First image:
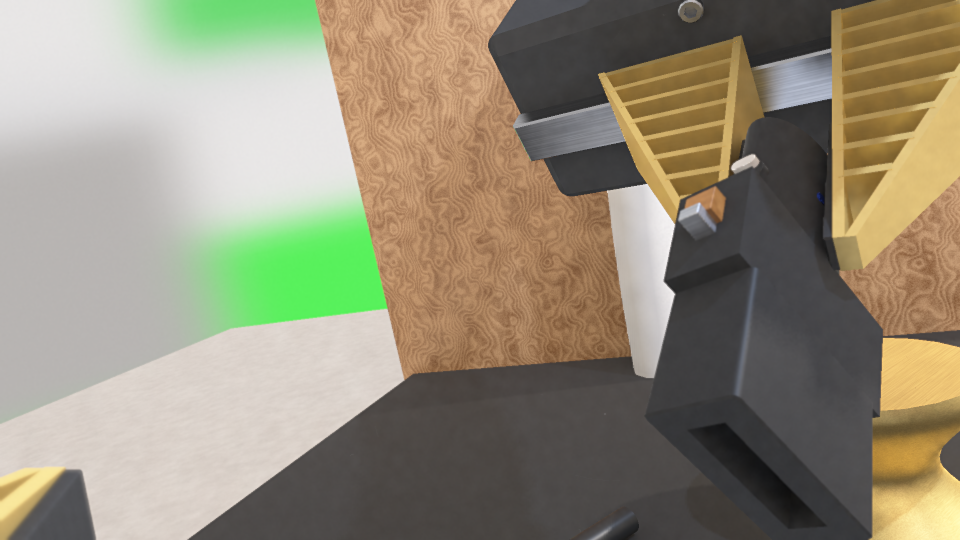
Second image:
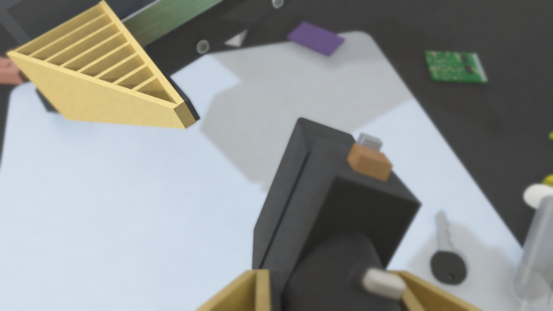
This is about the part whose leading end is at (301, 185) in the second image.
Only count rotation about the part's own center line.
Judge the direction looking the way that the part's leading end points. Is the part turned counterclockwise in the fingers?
No

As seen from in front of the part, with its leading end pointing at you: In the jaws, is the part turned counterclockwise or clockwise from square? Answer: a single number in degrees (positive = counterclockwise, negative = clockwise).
19

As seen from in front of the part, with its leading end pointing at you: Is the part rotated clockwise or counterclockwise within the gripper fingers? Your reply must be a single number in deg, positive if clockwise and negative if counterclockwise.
-19
